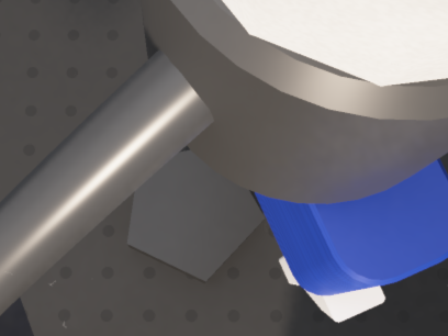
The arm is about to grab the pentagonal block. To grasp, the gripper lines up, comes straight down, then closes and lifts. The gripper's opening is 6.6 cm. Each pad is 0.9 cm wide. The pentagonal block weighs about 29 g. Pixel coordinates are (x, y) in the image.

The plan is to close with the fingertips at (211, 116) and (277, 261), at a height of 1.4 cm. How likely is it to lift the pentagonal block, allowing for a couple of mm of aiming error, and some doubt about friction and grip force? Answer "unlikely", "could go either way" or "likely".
could go either way
